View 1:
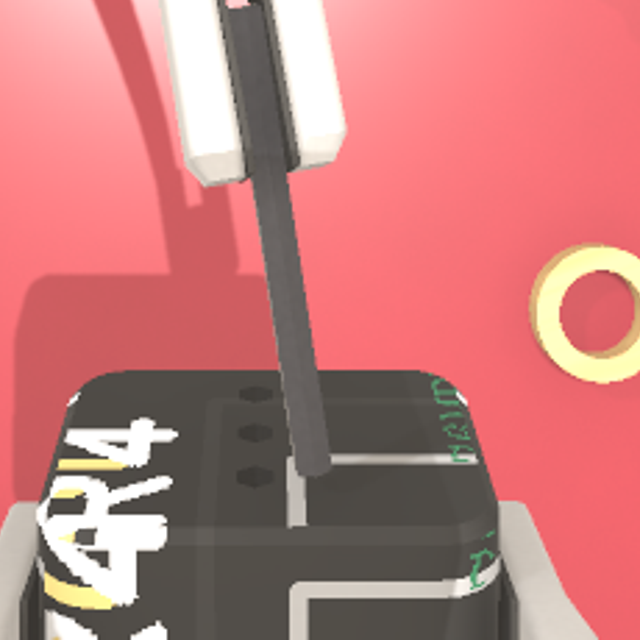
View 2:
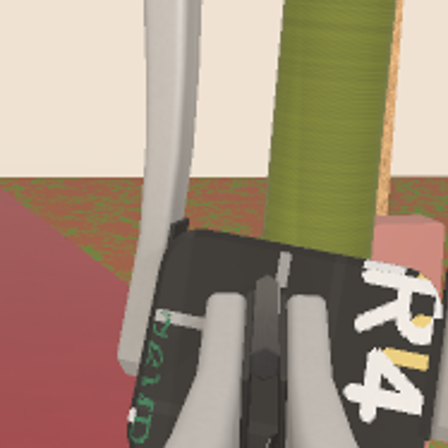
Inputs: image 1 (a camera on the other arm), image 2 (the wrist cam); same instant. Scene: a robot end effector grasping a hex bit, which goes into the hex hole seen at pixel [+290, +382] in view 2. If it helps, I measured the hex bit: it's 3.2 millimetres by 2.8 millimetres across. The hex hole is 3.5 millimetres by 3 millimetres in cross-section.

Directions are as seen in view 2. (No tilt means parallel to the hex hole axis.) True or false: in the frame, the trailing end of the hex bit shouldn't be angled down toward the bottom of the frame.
True

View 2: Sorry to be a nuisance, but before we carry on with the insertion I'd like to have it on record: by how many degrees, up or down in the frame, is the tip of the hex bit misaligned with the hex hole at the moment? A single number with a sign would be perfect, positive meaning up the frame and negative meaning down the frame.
+10°

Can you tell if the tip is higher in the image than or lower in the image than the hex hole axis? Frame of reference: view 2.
higher

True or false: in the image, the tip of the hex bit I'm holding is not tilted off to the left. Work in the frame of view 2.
False

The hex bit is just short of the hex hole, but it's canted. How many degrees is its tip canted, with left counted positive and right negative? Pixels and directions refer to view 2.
+7°
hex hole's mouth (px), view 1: [255, 432]
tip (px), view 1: [313, 470]
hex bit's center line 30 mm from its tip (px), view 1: [256, 95]
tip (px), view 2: [267, 287]
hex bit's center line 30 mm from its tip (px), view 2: [265, 346]
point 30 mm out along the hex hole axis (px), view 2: [258, 409]
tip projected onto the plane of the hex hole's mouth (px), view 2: [269, 287]
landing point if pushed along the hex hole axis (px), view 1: [313, 495]

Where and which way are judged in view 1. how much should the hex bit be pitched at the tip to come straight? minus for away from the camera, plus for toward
-8°
